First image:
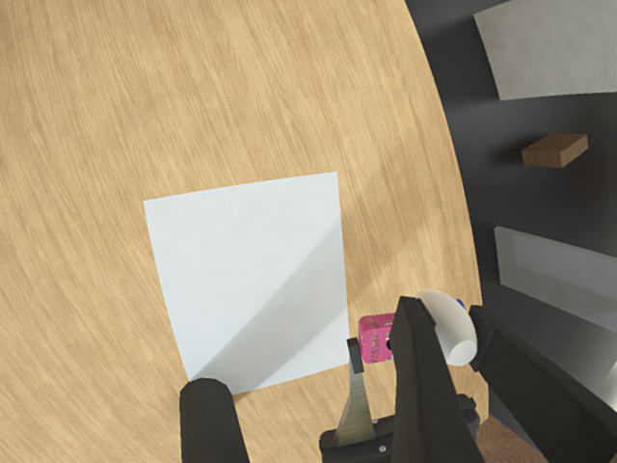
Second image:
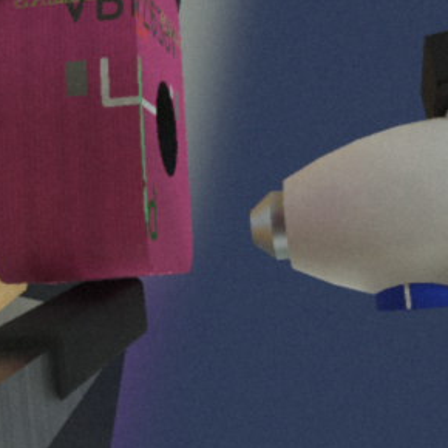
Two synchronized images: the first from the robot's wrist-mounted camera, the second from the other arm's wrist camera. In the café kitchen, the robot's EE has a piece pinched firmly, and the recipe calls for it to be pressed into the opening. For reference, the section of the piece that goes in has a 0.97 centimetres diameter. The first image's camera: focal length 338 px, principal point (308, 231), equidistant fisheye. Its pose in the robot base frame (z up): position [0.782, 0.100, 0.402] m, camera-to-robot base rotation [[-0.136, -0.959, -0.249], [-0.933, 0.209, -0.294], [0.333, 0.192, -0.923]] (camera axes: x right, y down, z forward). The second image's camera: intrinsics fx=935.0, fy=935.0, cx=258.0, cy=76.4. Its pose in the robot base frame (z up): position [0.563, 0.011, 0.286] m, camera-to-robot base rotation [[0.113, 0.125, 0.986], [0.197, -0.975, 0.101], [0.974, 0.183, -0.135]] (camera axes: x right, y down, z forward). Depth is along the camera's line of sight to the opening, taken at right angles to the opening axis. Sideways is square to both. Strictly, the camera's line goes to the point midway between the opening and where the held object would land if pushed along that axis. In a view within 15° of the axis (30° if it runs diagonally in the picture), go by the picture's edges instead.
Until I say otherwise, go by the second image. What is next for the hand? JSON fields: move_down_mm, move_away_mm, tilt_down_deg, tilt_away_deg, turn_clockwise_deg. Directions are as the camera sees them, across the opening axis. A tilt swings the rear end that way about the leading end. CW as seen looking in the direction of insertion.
{"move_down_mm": -13.4, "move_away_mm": -29.7, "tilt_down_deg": 1, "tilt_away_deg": 0, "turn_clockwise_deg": 0}
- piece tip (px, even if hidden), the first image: (418, 297)
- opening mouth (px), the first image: (395, 343)
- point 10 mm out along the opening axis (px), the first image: (400, 352)
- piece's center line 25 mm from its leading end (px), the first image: (436, 318)
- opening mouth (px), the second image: (167, 128)
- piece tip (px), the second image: (253, 227)
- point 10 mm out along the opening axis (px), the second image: (253, 120)
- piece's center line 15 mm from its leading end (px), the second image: (357, 217)
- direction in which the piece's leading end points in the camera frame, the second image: [-0.99, 0.11, 0.09]
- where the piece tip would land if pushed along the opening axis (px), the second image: (217, 230)
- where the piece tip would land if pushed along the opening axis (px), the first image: (415, 293)
